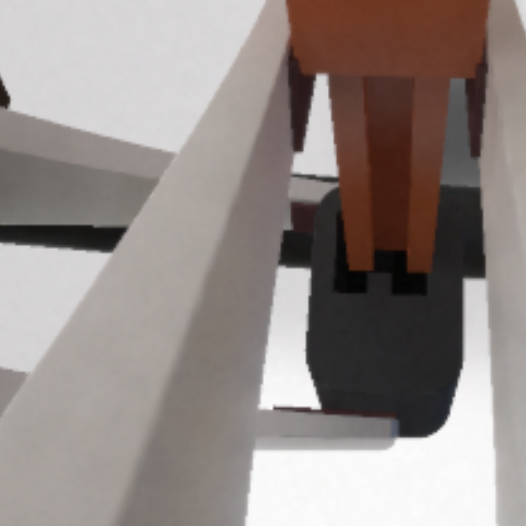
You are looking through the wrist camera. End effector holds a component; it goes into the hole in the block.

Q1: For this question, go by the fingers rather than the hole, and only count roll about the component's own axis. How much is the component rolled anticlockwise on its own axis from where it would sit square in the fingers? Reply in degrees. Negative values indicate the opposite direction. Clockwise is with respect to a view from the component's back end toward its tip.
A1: 0
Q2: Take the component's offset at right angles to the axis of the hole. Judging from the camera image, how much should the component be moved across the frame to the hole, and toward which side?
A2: 2.0 mm toward the left
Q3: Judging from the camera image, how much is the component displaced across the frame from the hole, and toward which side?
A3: 2.0 mm toward the right
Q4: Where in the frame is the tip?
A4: (391, 236)
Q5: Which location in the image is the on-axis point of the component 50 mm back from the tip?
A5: (390, 96)
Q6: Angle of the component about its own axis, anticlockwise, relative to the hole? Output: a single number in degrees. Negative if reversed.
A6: 0
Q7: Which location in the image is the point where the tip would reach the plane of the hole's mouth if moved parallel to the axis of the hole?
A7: (391, 236)
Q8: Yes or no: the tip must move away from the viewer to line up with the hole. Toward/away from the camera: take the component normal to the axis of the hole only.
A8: No
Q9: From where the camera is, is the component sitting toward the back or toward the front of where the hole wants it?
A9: back
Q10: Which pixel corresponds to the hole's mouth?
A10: (381, 251)
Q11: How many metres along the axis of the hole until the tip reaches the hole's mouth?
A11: 0.0002 m
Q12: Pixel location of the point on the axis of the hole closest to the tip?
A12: (381, 251)
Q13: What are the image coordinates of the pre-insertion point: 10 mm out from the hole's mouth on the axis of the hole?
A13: (380, 230)
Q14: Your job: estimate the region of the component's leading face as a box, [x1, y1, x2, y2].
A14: [354, 203, 427, 269]
